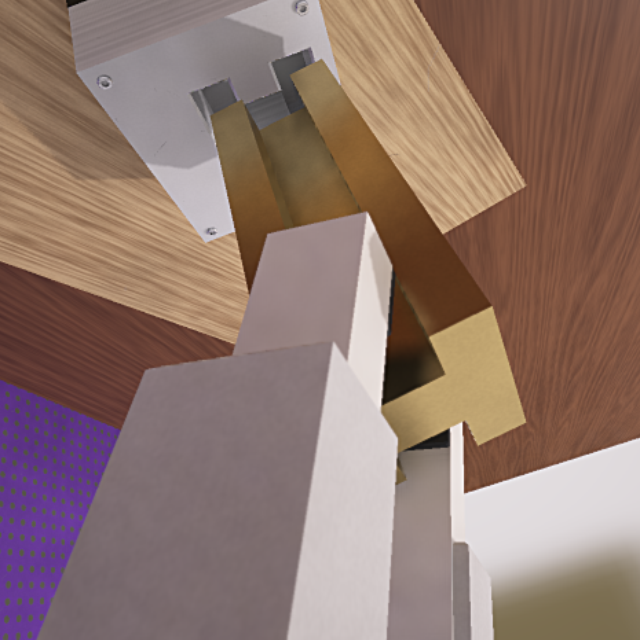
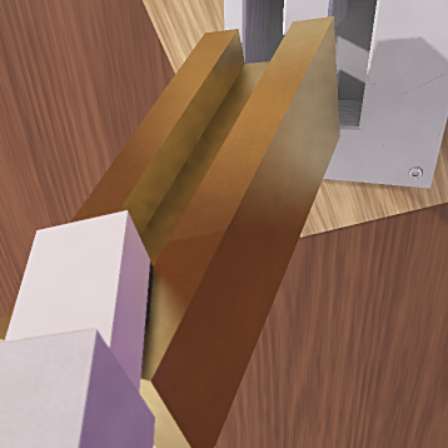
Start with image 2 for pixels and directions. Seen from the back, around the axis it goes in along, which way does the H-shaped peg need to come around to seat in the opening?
Clockwise
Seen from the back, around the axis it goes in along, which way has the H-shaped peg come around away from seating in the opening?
Counterclockwise
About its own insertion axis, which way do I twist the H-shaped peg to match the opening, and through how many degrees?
Clockwise, through 5 degrees.
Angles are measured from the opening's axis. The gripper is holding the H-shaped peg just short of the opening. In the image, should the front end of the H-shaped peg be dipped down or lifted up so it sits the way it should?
down
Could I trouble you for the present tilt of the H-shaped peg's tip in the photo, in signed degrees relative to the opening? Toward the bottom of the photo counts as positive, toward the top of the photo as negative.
-16°
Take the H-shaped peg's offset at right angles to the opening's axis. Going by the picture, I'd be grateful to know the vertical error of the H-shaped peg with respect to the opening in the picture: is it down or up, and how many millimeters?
Down, 3.2 mm
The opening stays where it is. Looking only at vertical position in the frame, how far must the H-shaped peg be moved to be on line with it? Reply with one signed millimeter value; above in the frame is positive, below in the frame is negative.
+3.2 mm
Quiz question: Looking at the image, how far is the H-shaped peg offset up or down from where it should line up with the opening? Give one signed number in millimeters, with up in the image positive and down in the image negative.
-3.2 mm
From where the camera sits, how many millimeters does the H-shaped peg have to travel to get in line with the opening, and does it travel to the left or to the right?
4.7 mm, to the right
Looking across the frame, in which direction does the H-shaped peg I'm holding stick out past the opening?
To the left.
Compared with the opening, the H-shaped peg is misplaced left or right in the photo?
Left
